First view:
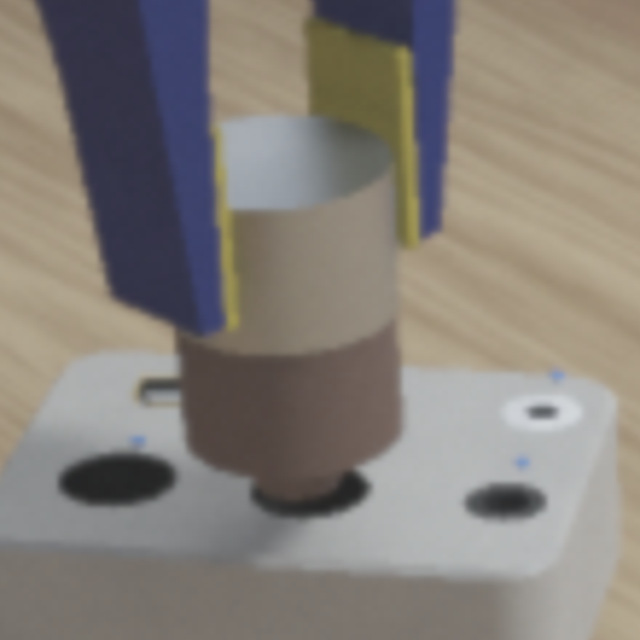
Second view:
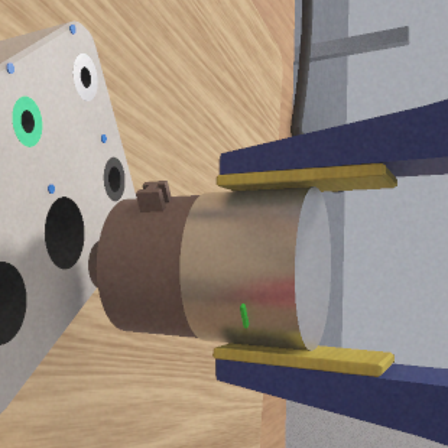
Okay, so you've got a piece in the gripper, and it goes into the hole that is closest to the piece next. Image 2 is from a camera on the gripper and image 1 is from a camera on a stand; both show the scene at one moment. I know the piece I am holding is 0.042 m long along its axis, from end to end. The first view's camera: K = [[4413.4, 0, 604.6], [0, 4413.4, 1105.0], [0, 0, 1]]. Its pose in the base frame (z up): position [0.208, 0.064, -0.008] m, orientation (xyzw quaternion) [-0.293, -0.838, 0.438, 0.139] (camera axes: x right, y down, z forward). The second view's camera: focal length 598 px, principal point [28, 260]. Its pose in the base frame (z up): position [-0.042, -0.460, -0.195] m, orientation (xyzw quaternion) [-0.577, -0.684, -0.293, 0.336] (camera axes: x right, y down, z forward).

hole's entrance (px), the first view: [310, 490]
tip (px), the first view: [297, 480]
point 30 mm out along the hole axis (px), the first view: [295, 270]
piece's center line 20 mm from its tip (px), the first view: [286, 332]
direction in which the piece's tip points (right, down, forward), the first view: [0.02, 0.82, 0.58]
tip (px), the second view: [100, 264]
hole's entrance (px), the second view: [65, 233]
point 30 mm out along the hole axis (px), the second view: [203, 230]
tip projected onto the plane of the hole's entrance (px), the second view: [77, 263]
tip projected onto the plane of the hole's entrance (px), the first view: [300, 521]

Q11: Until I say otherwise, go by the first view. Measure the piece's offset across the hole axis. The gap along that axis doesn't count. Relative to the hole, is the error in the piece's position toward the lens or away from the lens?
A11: Toward the lens

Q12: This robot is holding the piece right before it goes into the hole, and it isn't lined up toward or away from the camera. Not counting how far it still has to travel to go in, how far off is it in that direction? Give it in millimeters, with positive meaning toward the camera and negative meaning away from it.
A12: +8 mm

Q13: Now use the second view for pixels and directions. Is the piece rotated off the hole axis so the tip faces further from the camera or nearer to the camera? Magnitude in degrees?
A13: 0°

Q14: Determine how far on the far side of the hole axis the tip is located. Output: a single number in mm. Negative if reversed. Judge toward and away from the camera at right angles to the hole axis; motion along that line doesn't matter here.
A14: 5

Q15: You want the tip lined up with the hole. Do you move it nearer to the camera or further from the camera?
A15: nearer
